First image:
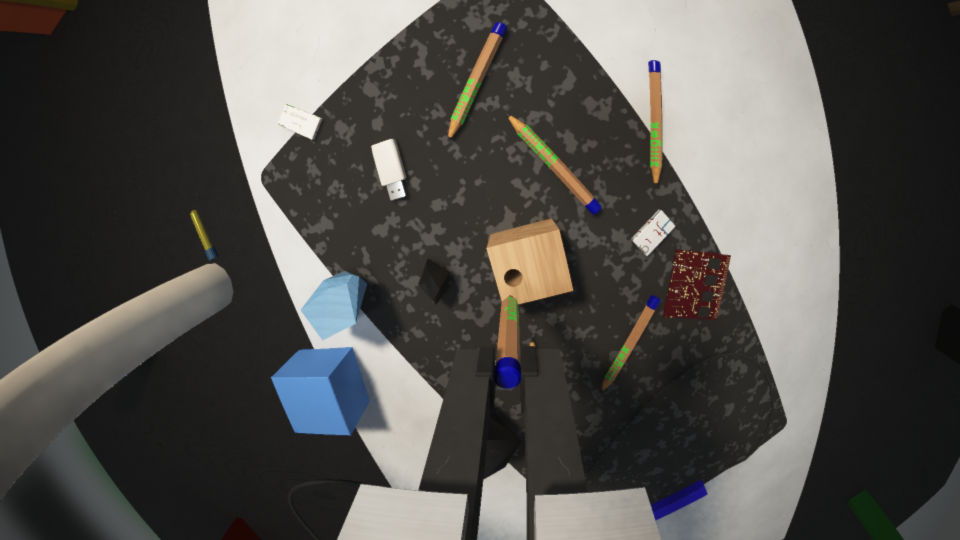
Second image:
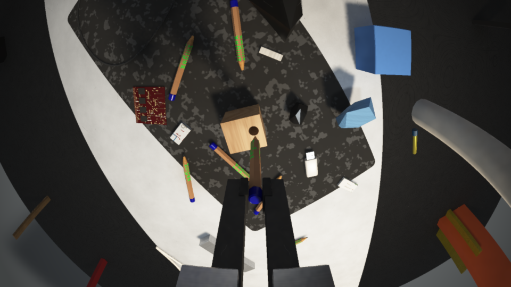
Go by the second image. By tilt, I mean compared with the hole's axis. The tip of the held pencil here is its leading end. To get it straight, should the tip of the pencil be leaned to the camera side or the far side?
Lean it 2.1° to the far side.
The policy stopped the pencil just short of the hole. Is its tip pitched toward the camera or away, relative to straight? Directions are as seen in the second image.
Its tip is pitched toward the camera.
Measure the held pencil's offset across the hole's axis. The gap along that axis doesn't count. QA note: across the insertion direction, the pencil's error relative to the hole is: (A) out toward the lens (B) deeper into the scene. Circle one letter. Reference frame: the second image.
A
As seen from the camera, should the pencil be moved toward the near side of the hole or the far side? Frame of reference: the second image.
far
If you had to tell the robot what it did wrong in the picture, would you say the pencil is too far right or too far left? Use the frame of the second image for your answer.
I'd say it's too far right.
